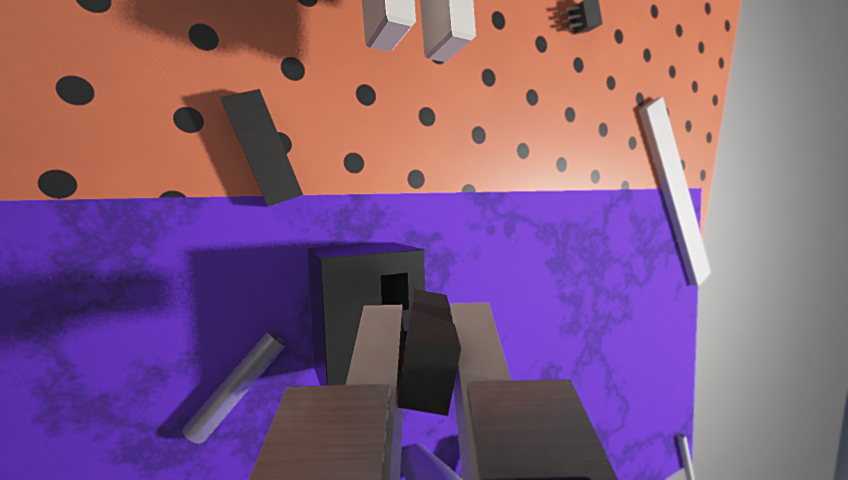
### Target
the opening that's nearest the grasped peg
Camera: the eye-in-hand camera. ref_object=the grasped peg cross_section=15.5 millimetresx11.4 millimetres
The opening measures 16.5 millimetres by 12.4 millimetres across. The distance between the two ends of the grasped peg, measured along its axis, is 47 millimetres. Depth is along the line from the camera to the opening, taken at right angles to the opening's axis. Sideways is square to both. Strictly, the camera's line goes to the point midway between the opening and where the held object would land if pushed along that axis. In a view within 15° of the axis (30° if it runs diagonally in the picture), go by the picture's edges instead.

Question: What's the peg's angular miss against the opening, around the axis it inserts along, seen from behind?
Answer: 12 degrees clockwise

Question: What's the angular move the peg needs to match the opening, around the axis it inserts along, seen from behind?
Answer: 12 degrees counterclockwise

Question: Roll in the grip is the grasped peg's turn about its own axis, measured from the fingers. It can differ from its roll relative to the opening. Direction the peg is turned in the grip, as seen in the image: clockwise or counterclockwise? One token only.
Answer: clockwise

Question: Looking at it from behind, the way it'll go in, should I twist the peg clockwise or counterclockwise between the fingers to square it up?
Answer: counterclockwise

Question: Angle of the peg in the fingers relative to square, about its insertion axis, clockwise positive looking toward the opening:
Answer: +12°

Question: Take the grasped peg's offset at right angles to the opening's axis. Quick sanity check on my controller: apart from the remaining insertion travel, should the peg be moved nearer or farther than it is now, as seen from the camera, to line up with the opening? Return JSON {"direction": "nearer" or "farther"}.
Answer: {"direction": "nearer"}

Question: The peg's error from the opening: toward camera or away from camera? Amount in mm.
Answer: Away from camera, 1.6 mm.

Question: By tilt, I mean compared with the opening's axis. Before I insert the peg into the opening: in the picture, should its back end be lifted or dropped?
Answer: Lifted

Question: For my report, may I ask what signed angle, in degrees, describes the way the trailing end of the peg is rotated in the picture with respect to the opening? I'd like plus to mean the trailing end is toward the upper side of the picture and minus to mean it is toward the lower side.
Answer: -14°

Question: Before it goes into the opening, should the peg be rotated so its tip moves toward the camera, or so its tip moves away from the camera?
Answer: It should be rotated so its tip moves toward the camera.
